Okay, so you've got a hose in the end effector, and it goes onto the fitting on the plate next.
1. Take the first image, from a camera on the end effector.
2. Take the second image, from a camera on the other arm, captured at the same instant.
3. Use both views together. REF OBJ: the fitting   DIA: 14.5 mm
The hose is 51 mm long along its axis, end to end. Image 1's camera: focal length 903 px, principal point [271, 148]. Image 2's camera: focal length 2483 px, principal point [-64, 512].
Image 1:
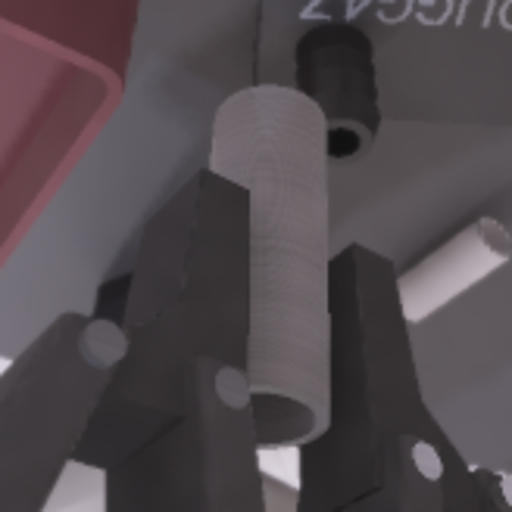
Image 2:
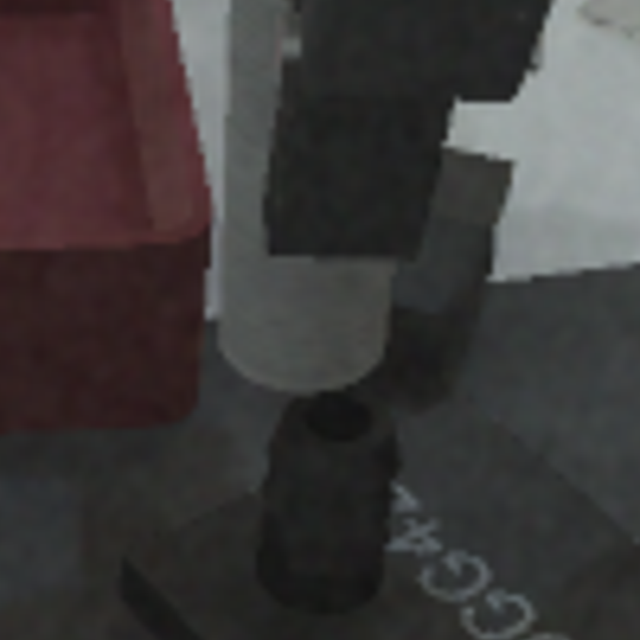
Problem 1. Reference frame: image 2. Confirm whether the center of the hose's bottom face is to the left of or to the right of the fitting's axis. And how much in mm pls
5.0 mm left
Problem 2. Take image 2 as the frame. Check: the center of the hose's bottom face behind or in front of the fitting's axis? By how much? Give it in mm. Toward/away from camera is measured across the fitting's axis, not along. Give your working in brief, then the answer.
Image 2: leading end at [301, 339], fitting at [338, 418]
Image 1: leading end at [270, 123], fitting at [339, 142]
Let g be the gap along the axis, d the offset away from image 2's camera, and s the offset to the right in image 2
s ≈ -5.0 mm
In image 2 it looks 8.1 mm out along the axis: 0.74 g + 0.67 d + 0.01 s = 8.1
In image 1 it looks -3.8 mm out along the axis: 0.72 g - 0.55 d - 0.43 s = -3.8
Solving: g = 0.6 mm, d = 11.5 mm
So: 11.5 mm behind
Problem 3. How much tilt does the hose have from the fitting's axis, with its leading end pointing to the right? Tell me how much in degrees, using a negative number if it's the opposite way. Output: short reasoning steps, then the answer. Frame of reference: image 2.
Leading end at [301, 339]
10 mm back along its center line: [306, 268]
If it were straight, that would be at [310, 268]
The difference has a component of 3.8 px to the left
At about 9.42 px/mm, that's 3.8 / 9.42 = 0.4 mm
Its tail end leans asin(0.4 / 10) = 2° that way, so its leading end points to the right
So: 2
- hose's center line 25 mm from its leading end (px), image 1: [265, 248]
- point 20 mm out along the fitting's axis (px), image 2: [358, 272]
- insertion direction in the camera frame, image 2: [0.02, 0.71, 0.71]
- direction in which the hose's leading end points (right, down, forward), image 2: [0.06, 0.71, 0.70]
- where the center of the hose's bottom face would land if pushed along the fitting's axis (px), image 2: [301, 342]
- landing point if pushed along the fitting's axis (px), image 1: [270, 121]
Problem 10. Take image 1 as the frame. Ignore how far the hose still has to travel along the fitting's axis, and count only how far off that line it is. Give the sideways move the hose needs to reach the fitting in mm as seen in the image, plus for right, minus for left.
+11.3 mm
